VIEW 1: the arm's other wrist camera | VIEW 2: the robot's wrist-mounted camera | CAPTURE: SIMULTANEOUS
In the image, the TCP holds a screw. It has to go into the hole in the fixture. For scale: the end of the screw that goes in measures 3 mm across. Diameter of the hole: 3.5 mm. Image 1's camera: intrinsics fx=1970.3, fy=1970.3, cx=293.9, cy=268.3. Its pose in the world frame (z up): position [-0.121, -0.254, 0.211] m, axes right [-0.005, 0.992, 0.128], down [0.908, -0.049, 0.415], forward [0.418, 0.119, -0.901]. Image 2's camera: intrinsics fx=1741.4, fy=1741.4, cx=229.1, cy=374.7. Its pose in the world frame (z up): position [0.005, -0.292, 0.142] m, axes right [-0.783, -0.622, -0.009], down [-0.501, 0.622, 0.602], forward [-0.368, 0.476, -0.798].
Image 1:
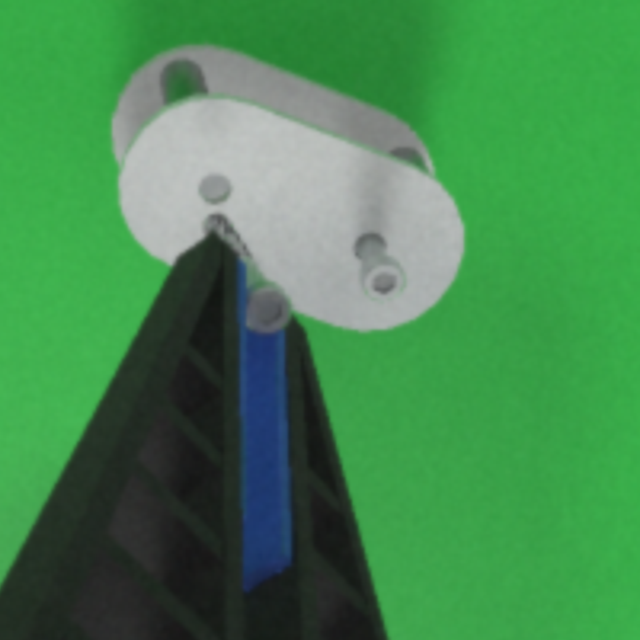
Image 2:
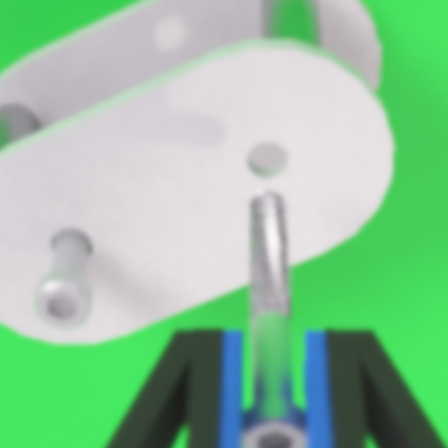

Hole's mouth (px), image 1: (215, 189)
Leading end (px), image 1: (216, 225)
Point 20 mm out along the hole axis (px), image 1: (234, 267)
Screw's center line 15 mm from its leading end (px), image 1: (245, 273)
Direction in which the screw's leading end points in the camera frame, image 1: [-0.22, -0.32, 0.92]
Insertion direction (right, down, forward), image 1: [-0.13, -0.42, 0.90]
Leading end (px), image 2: (267, 203)
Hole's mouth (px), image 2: (267, 160)
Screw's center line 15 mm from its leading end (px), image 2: (271, 336)
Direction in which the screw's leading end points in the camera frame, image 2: [0.00, -0.70, 0.71]
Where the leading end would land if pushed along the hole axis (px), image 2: (266, 150)
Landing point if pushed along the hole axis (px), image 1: (209, 195)
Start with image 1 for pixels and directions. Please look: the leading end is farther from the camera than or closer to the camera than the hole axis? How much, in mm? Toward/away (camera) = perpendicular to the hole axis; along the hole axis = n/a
0.5 mm farther
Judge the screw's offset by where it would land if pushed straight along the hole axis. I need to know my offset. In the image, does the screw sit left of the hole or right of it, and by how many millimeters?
Left of it, 0.8 mm
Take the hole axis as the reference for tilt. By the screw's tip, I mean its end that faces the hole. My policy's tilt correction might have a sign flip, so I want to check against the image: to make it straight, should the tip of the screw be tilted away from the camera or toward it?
The tip should be tilted toward the camera.
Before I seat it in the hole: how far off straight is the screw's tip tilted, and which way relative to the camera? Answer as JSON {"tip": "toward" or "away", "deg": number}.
{"tip": "away", "deg": 4}
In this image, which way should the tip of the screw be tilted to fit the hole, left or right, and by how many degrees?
Right, 6 degrees
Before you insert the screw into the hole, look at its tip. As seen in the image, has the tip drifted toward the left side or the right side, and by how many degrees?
The left side, 6 degrees
